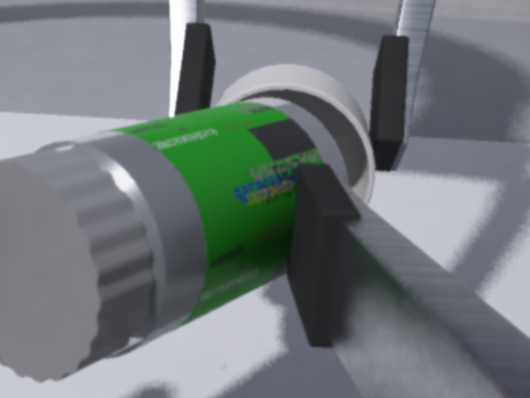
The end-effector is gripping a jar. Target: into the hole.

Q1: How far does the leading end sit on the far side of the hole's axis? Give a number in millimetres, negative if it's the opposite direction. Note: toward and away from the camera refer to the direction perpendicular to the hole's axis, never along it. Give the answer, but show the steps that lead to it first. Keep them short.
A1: Leading end at (276, 181), hole at (281, 173)
Gap along the axis ≈ 14.7 mm
Pushed straight in, it lands at (279, 164)
Its miss has a component of 8.8 px to the near side
Scale that way ≈ 3.99 px/mm
Offset = 8.8 / 3.99 = 2.2 mm
=> -2.2

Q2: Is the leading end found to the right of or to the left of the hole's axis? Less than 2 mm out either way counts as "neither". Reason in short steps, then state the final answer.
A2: Leading end at (276, 181), hole at (281, 173)
Gap along the axis ≈ 14.7 mm
Pushed straight in, it lands at (279, 164)
Its miss has a component of 3.6 px left
Scale that way ≈ 4.18 px/mm
Offset = 3.6 / 4.18 = 0.9 mm
=> neither

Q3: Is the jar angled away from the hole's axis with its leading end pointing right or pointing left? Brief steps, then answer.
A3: Leading end at (276, 181)
50 mm back along its center line: (129, 233)
If it were straight, that would be at (262, 263)
The difference has a component of 138.9 px left
At about 5.62 px/mm, that's 138.9 / 5.62 = 24.7 mm
Its back end leans asin(24.7 / 50) = 30° that way, so its leading end points right
=> Right
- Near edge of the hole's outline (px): (295, 90)
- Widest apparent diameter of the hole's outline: 173 px
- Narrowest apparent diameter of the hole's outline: 163 px
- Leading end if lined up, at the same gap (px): (278, 191)
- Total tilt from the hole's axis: 30°
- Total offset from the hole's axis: 2.4 mm
